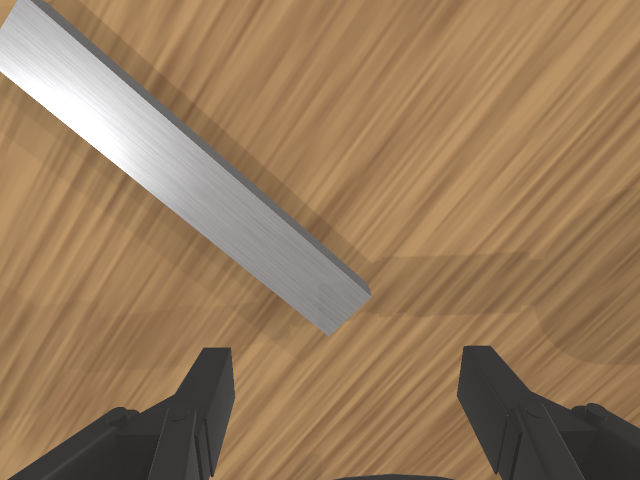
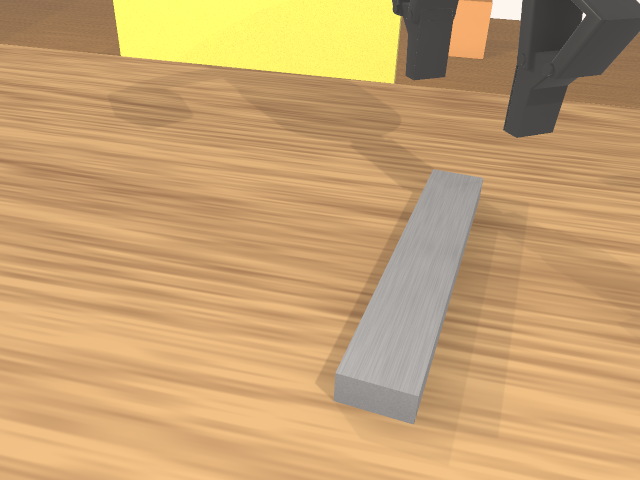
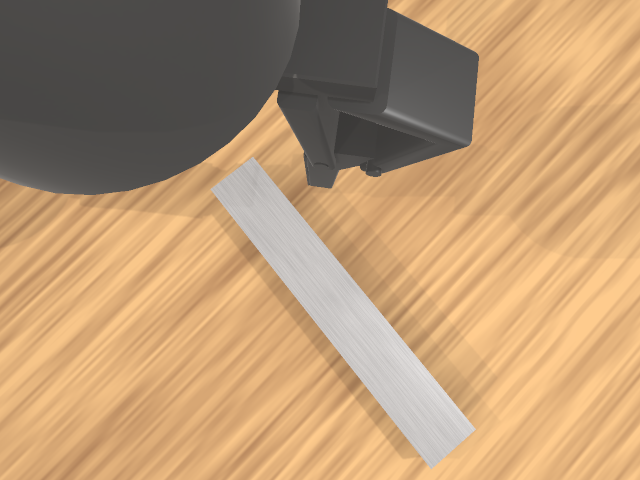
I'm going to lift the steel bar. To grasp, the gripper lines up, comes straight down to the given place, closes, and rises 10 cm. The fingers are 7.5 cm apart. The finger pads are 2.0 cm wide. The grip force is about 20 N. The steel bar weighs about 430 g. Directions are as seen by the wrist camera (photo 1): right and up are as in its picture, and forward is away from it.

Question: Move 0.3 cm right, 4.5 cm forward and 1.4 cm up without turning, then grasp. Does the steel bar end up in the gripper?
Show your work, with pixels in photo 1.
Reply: Open fingertips: [261, 307] and [429, 306]
Their height above the table: 0.7 cm
Way in: clear.
The fingers overlap it by 0.5 cm from their tips.
They meet a corner or a slope.
That's too steep for friction to hold.
Answer: No.

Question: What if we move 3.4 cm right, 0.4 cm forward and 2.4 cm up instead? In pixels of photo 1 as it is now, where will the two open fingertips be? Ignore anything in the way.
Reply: [335, 297] and [554, 295]

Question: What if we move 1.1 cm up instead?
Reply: [233, 339] and [459, 338]

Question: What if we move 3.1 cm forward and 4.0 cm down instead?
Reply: [250, 445] and [432, 443]

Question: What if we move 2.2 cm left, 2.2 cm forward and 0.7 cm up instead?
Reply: [189, 334] and [383, 333]

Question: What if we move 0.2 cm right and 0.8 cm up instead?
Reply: [240, 349] and [466, 347]

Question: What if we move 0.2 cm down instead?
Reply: [233, 378] and [459, 376]
